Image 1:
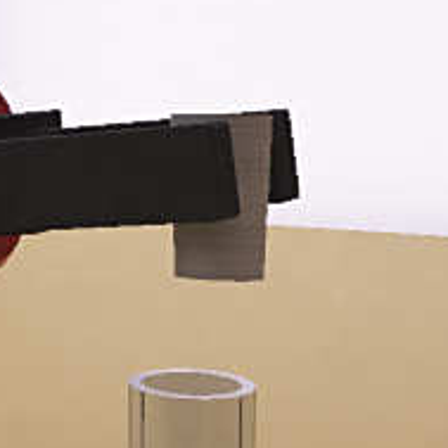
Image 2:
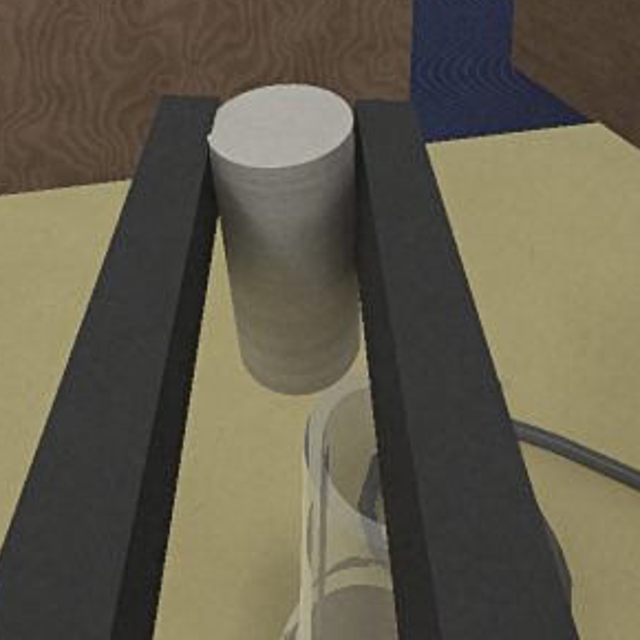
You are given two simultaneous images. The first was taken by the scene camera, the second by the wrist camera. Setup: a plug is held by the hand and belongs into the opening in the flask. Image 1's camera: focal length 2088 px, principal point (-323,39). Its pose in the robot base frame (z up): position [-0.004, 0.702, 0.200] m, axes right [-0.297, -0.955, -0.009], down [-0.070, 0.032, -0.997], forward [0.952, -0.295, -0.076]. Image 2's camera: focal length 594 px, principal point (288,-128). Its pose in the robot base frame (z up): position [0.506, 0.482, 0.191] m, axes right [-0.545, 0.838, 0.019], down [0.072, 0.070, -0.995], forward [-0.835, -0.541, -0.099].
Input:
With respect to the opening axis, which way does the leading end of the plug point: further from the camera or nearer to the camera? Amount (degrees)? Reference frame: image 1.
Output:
Nearer, 7°
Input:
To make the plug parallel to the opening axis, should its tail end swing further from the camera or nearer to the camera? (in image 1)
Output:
Nearer
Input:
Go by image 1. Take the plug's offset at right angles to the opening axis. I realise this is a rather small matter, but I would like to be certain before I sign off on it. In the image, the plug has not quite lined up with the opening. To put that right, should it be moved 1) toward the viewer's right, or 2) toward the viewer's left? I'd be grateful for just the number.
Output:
2
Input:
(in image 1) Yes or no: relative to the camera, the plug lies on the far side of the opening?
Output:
Yes
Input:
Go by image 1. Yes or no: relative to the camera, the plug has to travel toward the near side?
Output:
Yes
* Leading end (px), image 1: (218,277)
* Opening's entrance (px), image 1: (191,383)
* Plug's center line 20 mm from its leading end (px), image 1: (220,193)
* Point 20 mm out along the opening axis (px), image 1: (192,298)
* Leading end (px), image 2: (299,333)
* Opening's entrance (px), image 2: (387,448)
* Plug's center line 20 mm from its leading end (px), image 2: (289,227)
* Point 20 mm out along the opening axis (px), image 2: (391,343)
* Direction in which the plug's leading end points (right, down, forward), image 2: [0.09, 0.99, 0.14]
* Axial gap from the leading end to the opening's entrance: 22.3 mm
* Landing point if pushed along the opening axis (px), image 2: (297,452)
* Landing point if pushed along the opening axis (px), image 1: (217,370)
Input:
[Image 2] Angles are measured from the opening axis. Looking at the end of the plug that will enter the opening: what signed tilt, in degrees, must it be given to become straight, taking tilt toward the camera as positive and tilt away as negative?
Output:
3°
